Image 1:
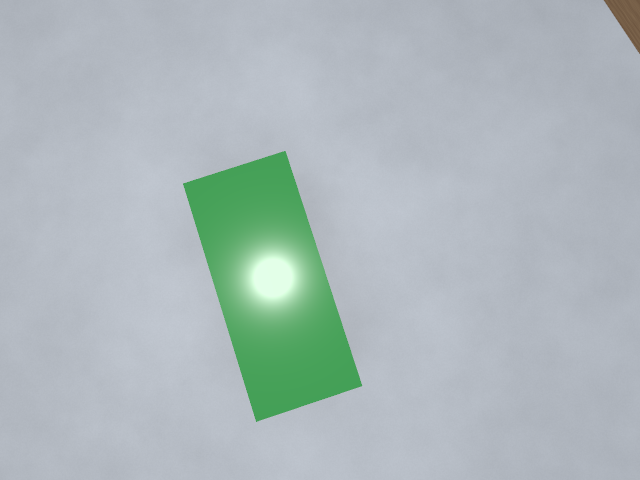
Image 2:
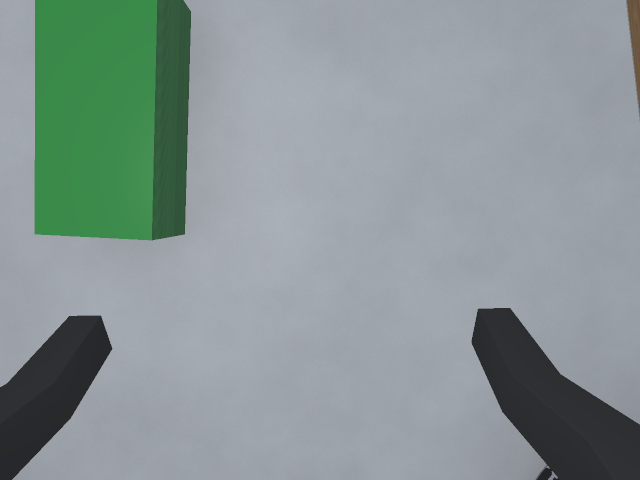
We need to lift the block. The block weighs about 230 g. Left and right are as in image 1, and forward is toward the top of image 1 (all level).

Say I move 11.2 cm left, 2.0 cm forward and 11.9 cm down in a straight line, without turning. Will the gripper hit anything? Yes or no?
Yes
